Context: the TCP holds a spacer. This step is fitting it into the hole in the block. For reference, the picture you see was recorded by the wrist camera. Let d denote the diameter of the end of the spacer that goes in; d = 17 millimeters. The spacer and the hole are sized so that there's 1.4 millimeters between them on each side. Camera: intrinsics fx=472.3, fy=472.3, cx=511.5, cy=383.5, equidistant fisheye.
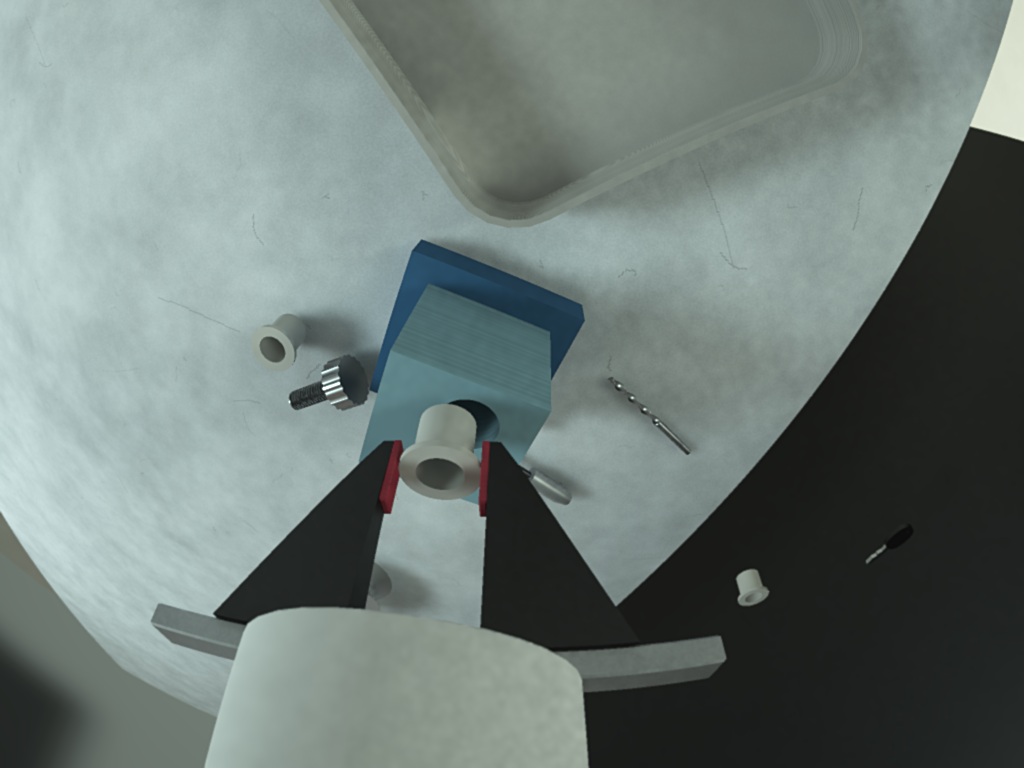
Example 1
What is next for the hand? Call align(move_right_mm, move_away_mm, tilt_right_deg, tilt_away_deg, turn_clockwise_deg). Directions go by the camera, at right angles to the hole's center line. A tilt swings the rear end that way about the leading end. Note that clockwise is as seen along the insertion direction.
align(5.8, 2.0, -4, -5, 0)
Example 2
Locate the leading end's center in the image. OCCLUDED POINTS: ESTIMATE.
[448, 425]
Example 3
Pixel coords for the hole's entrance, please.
[467, 425]
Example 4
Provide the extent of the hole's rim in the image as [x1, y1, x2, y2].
[436, 399, 499, 449]
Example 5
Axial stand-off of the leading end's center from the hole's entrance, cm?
0.47 cm
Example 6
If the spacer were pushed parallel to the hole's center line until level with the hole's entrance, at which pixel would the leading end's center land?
[450, 415]
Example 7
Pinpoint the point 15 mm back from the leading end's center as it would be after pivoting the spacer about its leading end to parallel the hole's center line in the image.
[439, 459]
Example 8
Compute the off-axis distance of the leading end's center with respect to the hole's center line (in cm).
0.62 cm
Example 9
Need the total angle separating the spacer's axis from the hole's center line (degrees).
6°
